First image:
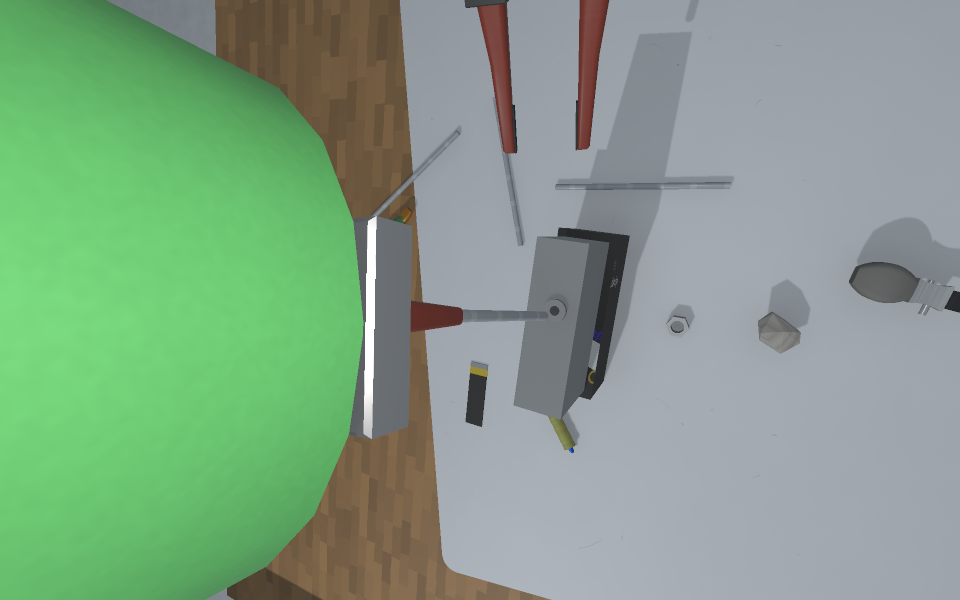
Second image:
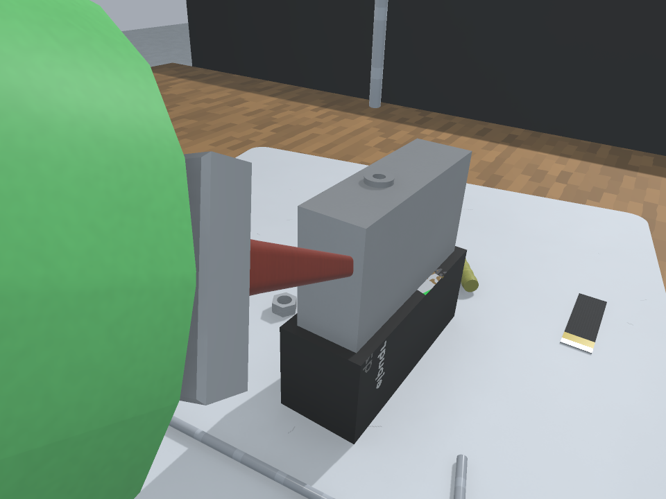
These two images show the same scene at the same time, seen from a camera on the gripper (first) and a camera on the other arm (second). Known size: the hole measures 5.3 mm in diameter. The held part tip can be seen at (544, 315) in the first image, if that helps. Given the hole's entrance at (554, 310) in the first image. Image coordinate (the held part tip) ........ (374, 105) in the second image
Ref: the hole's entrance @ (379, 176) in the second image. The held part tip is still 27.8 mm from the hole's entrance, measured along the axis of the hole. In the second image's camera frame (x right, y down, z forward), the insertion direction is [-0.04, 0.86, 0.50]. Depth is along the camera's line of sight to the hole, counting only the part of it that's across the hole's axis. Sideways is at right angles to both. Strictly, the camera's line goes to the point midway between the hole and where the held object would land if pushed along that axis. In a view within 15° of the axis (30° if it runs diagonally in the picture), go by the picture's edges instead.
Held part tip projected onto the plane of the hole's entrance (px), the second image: (369, 176)
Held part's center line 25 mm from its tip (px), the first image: (523, 315)
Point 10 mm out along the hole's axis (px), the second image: (381, 152)
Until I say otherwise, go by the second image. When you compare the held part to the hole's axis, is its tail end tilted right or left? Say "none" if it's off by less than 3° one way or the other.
none
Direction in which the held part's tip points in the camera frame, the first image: [0.47, 0.03, 0.88]
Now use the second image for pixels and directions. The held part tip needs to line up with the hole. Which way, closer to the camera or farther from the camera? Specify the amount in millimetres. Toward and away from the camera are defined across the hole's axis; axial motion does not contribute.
0.6 mm farther
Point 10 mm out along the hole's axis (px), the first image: (548, 313)
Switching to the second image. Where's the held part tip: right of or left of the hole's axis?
Left
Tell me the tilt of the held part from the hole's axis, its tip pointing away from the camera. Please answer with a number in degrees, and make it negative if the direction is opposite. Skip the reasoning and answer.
+9.0
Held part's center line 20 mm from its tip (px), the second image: (378, 50)
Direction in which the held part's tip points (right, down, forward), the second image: [-0.01, 0.77, 0.63]
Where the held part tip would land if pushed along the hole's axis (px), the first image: (560, 307)
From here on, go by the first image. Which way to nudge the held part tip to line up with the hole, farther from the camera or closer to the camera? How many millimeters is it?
4.0 mm farther
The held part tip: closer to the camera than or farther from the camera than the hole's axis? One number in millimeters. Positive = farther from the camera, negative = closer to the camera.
-4.0
